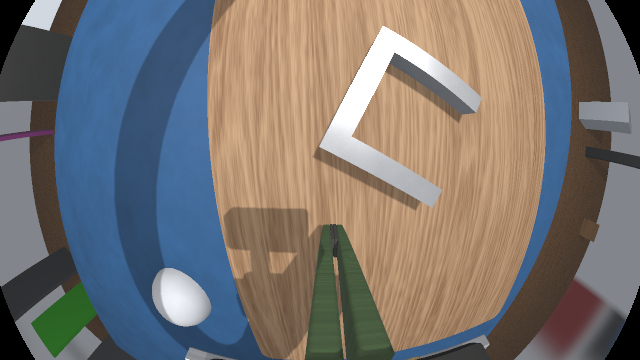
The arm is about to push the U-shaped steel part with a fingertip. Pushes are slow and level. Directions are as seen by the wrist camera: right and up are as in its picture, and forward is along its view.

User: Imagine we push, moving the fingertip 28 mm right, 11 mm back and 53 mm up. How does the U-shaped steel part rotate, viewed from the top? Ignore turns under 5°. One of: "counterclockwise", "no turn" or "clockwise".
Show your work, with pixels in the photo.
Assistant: The push goes from [332, 232] to [376, 153].
In the photo, it goes mostly up.
The center of mass is at [396, 109].
The push's line passes through the center of mass.
Pushing up, through the center of mass, slides it with almost no turn.
Answer: no turn

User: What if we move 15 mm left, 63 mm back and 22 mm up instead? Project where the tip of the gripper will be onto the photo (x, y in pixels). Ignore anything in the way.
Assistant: [303, 217]

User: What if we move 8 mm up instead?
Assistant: [332, 220]
